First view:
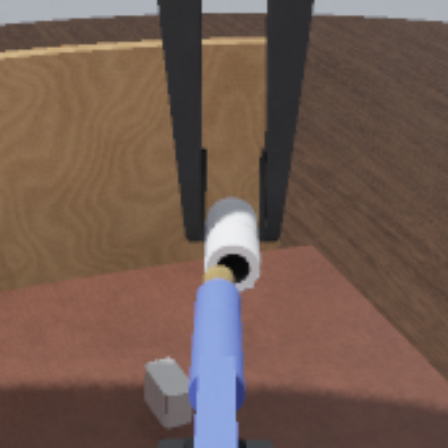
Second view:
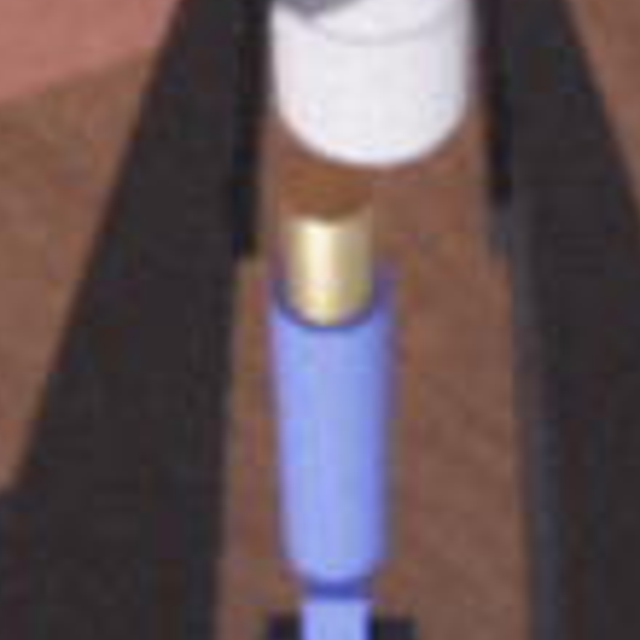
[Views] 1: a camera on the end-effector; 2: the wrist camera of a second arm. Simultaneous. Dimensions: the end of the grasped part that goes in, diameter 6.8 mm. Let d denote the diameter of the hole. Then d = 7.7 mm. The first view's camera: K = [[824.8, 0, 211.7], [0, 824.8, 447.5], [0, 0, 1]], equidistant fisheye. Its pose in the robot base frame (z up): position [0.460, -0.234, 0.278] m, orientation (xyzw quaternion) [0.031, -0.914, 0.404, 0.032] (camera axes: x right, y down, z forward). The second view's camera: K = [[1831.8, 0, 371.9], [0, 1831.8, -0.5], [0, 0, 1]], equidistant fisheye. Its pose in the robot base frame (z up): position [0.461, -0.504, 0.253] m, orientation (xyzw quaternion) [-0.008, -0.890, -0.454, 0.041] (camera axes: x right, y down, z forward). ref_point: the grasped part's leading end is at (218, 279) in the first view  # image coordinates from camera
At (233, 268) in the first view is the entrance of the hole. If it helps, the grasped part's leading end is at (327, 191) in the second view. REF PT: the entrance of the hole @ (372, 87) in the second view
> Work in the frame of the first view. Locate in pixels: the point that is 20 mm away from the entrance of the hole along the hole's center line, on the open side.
(234, 310)
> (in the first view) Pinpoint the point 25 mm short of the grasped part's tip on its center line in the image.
(217, 326)
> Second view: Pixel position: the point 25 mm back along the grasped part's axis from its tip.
(331, 383)
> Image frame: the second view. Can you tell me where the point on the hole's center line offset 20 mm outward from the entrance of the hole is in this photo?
(372, 243)
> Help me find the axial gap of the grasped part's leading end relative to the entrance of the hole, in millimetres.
10
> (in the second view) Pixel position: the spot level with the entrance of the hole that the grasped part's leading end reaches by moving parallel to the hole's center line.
(324, 112)
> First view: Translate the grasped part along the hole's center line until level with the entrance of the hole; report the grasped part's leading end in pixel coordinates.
(218, 260)
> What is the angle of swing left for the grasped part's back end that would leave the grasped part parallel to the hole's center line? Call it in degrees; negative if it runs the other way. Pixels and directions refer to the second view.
0
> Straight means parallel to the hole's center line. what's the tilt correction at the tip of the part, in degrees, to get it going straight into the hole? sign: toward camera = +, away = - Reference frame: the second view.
+6°
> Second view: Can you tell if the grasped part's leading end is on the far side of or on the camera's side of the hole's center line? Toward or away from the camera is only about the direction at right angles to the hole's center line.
Camera's side
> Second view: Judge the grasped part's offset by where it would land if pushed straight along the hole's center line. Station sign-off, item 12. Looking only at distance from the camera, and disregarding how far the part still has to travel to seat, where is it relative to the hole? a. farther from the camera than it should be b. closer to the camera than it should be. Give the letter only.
b
